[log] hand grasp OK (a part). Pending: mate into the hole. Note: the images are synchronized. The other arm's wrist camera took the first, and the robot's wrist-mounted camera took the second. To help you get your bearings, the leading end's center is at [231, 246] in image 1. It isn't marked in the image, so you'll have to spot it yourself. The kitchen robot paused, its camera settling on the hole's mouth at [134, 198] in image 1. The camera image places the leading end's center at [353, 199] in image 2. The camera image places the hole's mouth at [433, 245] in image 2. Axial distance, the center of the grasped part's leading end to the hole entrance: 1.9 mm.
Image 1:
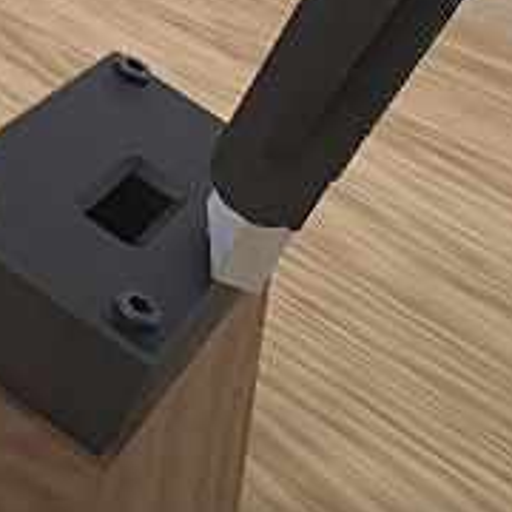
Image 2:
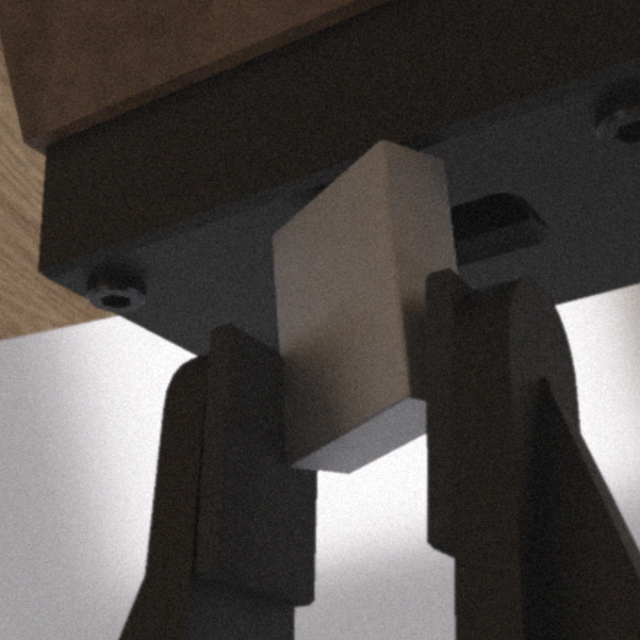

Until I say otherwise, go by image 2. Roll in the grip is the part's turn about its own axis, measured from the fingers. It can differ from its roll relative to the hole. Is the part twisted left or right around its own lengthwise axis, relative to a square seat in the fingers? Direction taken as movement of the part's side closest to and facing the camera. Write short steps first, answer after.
Across its leading end, its midline runs from [322, 189] to [384, 208]
Square in the fingers, that would run from [333, 182] to [372, 214]
So it's rolled about 25° left
=> Left
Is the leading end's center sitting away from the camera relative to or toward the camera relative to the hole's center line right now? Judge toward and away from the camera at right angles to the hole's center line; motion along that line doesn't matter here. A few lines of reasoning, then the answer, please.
Image 2: leading end at [353, 199], hole at [433, 245]
Image 1: leading end at [231, 246], hole at [134, 198]
Let g be the gap along the axis, d the offset away from image 2's camera, and s the offset to the right in image 2
s ≈ -7.1 mm
In image 2 it looks -4.4 mm out along the axis: 0.88 g + 0.48 d + 0.02 s = -4.4
In image 1 it looks 14.2 mm across the axis (right is positive): -0.8 d - 0.6 s = 14.2
Solving: g = 1.9 mm, d = -12.4 mm
=> Toward
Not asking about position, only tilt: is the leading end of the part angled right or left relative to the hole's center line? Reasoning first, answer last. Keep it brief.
Leading end at [353, 199]
20 mm back along its center line: [373, 414]
If it were straight, that would be at [361, 415]
The difference has a component of 12.4 px right
At about 12.35 px/mm, that's 12.4 / 12.35 = 1.0 mm
Its back end leans asin(1.0 / 20) = 3° that way, so its leading end points left
=> Left
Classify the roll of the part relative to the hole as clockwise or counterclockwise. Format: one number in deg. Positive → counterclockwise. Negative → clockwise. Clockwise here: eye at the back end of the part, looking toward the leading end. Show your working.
Across its leading end, its midline runs from [322, 189] to [384, 208]
Matched to the hole, that would run from [333, 182] to [372, 214]
So it's rolled about 25° counterclockwise
=> 25
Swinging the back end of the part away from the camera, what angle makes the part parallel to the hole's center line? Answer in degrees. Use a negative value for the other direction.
0
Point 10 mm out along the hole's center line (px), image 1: [167, 140]
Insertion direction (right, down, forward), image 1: [-0.43, 0.82, 0.39]
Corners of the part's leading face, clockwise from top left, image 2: [270, 235], [381, 137], [445, 158], [330, 251]
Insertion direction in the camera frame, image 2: [-0.04, -0.94, 0.33]
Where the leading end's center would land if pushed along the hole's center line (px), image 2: [353, 179]
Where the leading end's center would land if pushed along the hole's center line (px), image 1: [225, 257]
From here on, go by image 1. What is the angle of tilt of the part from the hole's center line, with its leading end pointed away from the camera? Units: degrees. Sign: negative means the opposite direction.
2
